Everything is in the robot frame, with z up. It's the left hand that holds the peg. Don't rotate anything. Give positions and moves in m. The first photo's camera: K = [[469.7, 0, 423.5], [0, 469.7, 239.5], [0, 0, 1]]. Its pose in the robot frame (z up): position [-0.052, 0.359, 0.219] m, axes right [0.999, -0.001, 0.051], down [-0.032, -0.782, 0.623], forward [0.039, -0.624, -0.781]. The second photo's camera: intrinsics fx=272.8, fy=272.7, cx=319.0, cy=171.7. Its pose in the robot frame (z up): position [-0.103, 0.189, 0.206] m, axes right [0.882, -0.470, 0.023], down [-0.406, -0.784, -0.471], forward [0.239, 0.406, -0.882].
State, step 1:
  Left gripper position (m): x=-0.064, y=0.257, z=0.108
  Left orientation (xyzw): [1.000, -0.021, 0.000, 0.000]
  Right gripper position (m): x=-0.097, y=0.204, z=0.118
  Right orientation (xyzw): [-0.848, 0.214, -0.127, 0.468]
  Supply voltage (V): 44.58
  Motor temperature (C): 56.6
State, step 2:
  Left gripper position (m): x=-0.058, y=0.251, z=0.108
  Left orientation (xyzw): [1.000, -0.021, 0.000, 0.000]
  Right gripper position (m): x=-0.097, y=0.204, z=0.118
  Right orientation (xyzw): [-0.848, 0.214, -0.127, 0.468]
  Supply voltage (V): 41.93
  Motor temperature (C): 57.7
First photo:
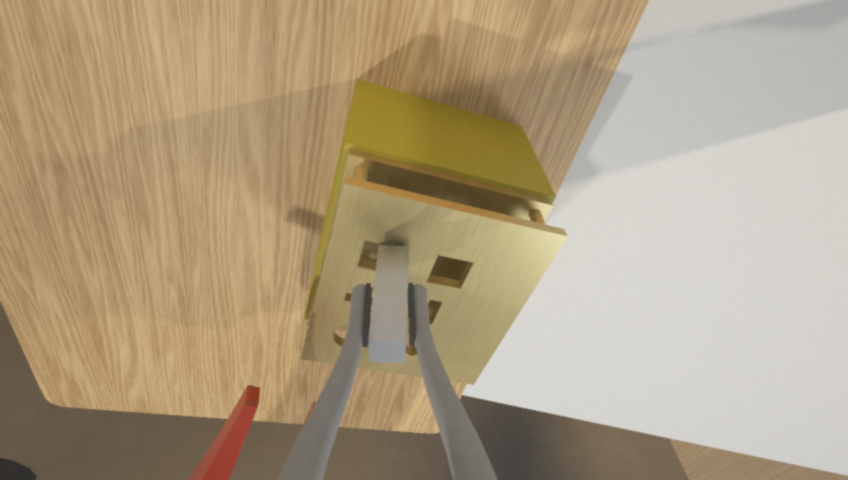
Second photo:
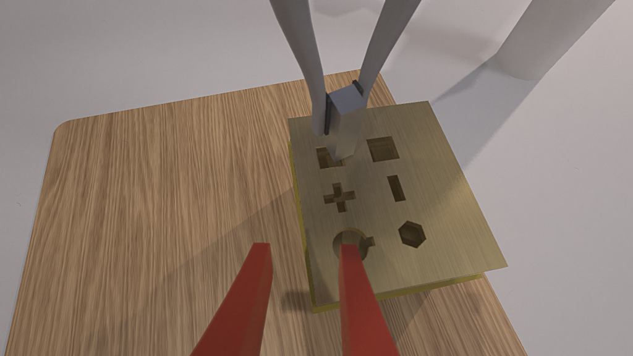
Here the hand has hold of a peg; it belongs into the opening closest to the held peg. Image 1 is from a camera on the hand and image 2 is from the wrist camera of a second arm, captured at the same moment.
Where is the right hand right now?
x=-0.097, y=0.204, z=0.118

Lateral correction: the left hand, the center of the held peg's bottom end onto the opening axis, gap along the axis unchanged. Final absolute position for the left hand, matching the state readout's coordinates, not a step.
x=-0.064, y=0.250, z=0.108
